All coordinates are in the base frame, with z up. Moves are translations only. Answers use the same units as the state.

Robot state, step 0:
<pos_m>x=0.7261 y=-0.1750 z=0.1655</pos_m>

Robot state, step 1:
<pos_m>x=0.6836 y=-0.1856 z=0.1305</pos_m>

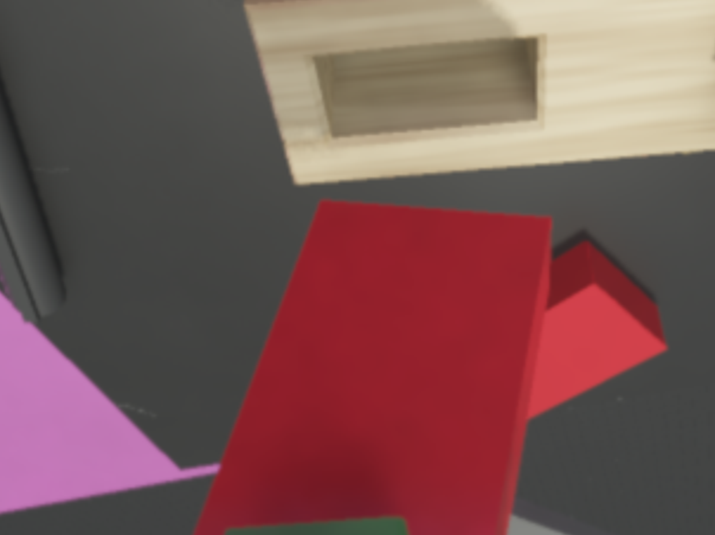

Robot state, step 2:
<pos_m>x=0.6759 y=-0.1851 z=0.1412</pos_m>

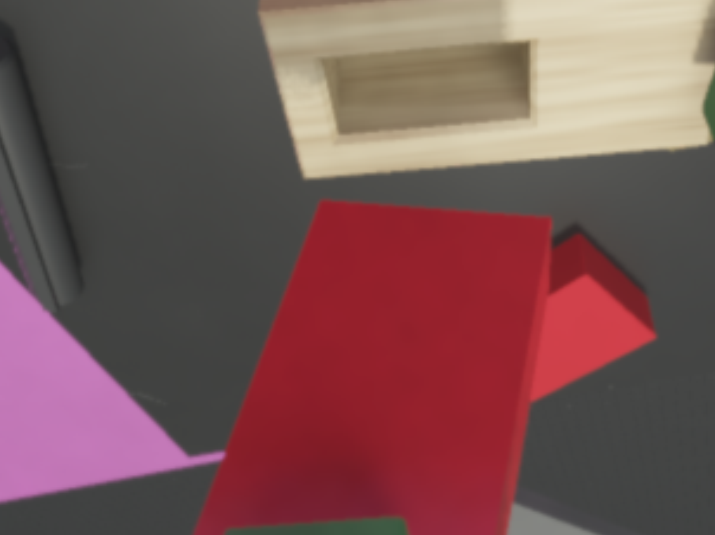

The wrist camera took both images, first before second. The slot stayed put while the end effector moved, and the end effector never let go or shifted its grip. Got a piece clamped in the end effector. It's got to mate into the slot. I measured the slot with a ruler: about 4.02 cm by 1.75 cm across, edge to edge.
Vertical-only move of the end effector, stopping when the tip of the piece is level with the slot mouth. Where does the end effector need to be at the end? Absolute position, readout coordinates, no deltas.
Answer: x=0.6759 y=-0.1851 z=0.1003
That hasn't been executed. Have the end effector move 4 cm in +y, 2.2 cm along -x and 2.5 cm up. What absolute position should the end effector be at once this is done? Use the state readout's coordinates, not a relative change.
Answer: x=0.6539 y=-0.1451 z=0.1662
